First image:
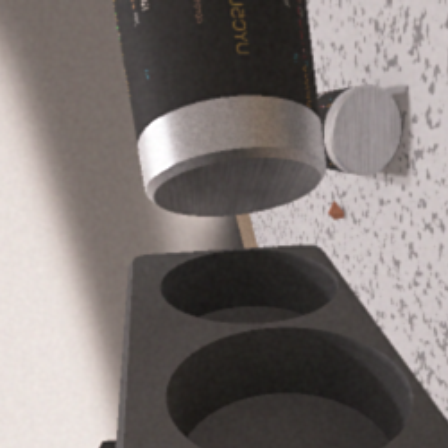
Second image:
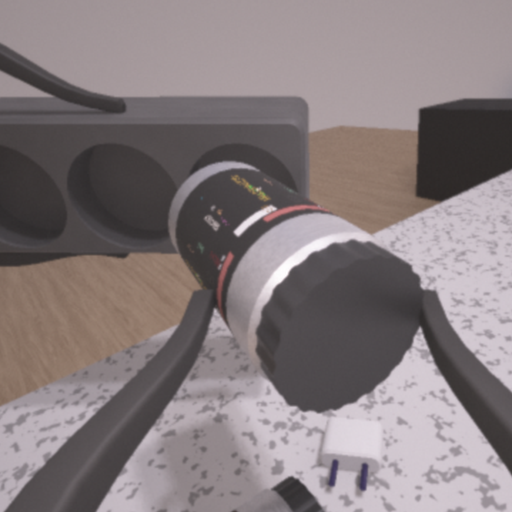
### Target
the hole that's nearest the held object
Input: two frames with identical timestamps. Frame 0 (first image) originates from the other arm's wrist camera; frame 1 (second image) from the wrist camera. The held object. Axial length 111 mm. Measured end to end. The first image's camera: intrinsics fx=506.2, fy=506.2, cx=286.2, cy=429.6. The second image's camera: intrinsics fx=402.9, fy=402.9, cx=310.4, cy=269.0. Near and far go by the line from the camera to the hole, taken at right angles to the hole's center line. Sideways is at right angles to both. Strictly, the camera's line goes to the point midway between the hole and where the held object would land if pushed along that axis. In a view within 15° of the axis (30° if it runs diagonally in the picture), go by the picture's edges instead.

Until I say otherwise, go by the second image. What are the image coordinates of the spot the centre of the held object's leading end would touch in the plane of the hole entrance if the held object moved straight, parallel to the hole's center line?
[237, 195]

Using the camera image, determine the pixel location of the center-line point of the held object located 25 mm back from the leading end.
[245, 236]

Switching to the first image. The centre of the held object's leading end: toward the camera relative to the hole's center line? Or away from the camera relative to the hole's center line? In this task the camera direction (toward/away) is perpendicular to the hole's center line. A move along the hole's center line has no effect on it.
Toward

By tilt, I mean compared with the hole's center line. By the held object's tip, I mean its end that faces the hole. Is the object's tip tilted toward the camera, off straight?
Yes.

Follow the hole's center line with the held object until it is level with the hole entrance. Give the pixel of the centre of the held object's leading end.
[242, 284]

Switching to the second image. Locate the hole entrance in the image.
[242, 200]

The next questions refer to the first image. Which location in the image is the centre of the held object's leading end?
[238, 191]

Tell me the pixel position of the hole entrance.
[250, 281]

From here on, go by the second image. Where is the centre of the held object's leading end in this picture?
[226, 218]

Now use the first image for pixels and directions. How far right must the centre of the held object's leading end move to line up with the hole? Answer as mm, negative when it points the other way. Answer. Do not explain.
2.8

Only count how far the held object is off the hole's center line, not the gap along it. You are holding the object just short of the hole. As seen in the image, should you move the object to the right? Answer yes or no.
Yes

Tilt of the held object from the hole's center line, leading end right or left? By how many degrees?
Right, 6 degrees

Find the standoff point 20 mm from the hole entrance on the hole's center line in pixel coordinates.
[248, 226]

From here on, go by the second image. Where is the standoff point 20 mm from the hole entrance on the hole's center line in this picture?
[236, 214]

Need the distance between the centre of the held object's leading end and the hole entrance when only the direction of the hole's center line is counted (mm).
31.9 mm

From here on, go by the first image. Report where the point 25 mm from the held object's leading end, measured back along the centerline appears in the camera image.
[226, 109]
